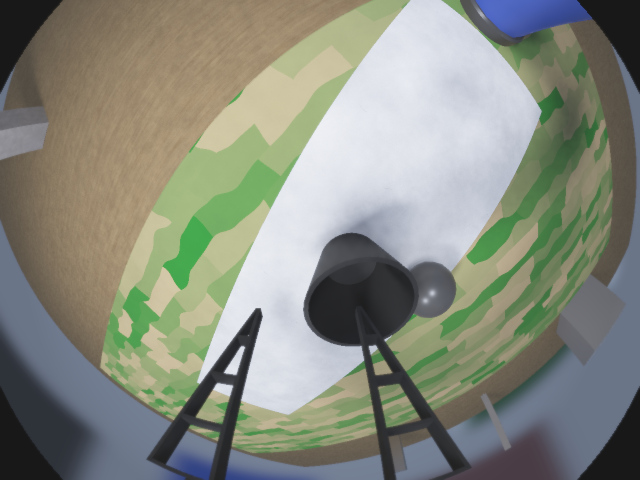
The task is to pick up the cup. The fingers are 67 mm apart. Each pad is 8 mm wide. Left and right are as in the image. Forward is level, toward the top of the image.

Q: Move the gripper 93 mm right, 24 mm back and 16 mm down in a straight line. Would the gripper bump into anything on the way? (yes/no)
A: yes
